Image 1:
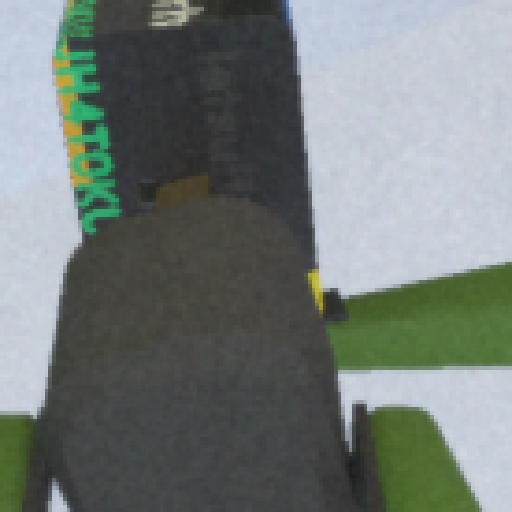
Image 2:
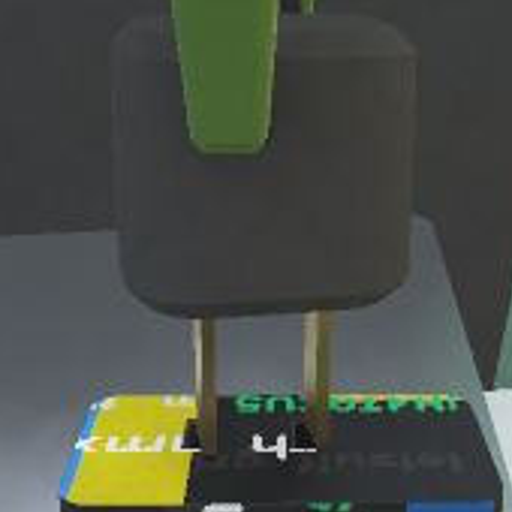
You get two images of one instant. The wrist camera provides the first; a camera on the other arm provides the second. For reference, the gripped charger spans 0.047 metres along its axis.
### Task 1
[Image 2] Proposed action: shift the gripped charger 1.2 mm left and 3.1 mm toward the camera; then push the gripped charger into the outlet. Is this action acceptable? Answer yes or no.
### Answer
No. That move goes the wrong way. Turn the gripped charger 11° clockwise, as seen from its rear end. Shift the gripped charger 1.2 mm left and 3.1 mm away from the camera. Then guide it straight in.
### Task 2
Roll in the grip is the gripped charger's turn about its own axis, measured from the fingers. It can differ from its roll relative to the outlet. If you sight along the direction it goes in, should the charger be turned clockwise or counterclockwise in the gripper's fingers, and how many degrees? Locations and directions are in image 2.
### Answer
Clockwise, 17 degrees
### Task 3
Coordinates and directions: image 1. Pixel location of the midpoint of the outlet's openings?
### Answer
(177, 238)
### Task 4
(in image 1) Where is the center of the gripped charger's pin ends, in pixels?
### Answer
(200, 228)
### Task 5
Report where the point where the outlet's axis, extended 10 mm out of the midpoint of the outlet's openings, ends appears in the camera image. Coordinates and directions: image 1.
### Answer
(176, 283)
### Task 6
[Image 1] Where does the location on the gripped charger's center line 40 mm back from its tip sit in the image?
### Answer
(202, 448)
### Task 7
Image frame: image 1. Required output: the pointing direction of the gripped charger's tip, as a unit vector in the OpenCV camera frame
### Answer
[-0.03, -0.41, 0.91]
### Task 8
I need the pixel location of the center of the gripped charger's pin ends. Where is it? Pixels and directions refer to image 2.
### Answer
(262, 440)
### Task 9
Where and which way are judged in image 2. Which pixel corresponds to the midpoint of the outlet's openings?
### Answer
(252, 433)
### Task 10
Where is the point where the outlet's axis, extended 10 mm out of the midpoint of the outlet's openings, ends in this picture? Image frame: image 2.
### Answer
(251, 353)
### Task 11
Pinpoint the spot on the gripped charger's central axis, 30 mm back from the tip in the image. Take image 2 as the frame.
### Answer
(260, 183)
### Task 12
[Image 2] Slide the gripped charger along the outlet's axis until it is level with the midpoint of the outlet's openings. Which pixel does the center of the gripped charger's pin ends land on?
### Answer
(262, 444)
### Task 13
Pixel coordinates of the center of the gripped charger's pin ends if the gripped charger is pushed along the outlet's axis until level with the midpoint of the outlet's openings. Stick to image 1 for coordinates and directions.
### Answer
(200, 226)
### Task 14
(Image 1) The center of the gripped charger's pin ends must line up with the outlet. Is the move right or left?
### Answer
Left
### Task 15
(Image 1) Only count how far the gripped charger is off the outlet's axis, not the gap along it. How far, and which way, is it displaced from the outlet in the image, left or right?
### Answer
2.8 mm right
